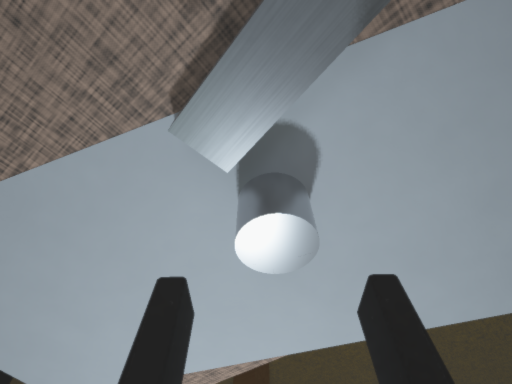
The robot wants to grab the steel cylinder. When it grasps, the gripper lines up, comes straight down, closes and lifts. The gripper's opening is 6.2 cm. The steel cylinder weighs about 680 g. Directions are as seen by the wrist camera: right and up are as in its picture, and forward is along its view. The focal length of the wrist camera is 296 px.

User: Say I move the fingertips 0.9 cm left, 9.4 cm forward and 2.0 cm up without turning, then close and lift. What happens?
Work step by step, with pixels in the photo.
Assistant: Open fingertips: (208, 217) and (299, 216)
Their height above the table: 1.5 cm
Way in: a finger hits the steel cylinder at (319, 238).
Answer: A finger hits the steel cylinder on the way in.
